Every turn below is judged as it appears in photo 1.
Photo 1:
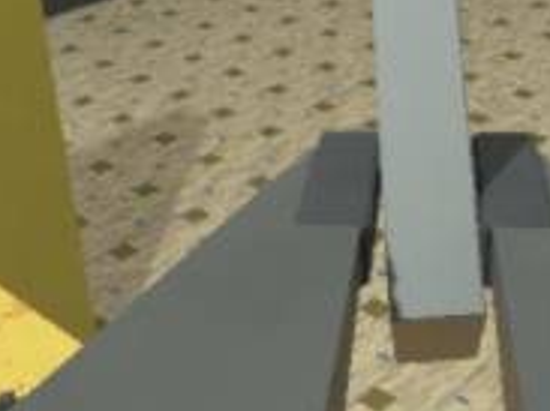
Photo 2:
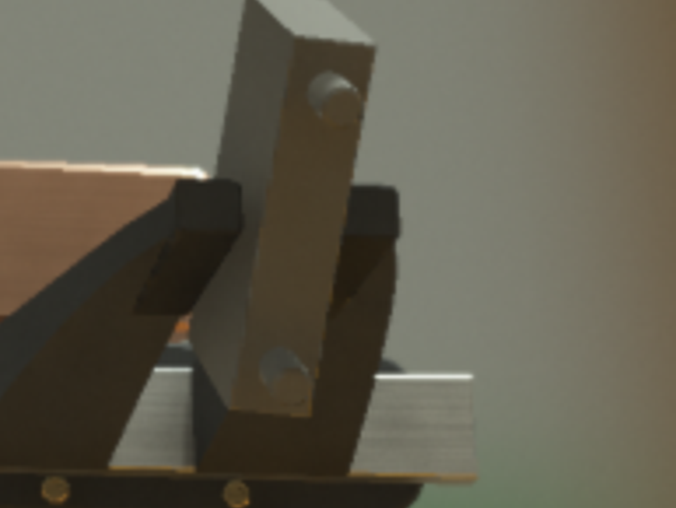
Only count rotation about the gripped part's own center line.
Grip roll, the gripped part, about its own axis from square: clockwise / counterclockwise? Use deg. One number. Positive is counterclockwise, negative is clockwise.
5
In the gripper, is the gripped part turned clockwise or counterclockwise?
Counterclockwise
